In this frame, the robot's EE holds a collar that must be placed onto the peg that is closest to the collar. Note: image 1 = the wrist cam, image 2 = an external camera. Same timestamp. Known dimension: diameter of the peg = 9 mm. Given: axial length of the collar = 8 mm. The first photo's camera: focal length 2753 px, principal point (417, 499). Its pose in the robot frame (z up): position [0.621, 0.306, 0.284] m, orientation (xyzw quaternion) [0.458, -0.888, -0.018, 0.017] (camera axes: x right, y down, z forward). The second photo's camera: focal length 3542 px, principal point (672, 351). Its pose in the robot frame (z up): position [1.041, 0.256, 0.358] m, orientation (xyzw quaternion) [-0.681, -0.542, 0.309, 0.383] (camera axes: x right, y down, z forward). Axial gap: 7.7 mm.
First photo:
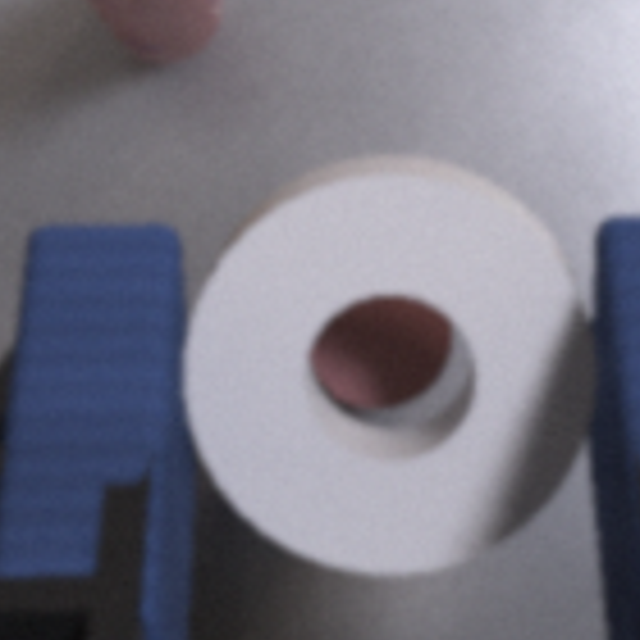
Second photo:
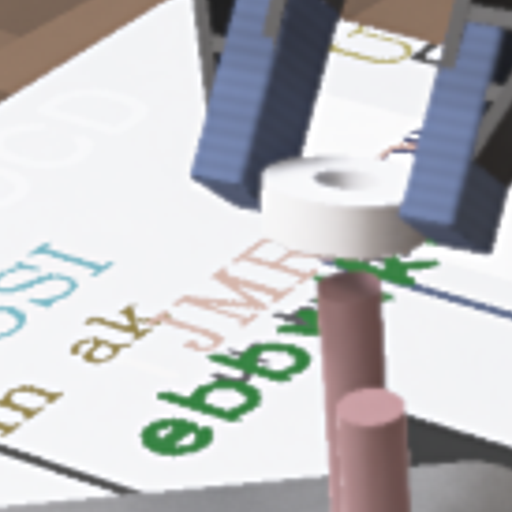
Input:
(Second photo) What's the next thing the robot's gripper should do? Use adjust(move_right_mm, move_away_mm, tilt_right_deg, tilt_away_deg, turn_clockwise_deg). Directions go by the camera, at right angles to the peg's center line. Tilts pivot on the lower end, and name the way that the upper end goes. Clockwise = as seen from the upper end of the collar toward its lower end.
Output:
adjust(0.1, -1.1, -6, -11, 0)

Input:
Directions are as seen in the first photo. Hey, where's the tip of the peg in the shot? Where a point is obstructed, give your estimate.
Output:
(379, 335)

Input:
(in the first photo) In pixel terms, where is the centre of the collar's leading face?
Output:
(390, 349)

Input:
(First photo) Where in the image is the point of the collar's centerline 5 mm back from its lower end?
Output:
(390, 368)

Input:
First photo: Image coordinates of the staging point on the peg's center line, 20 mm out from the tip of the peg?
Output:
(379, 330)

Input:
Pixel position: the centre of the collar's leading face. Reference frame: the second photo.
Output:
(344, 233)

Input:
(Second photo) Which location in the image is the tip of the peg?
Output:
(349, 286)

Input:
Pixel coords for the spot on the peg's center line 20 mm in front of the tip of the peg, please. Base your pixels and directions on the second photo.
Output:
(341, 156)

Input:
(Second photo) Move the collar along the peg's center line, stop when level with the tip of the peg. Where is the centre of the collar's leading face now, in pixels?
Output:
(347, 282)

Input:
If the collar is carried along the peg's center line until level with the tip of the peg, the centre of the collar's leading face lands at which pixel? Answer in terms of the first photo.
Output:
(390, 350)
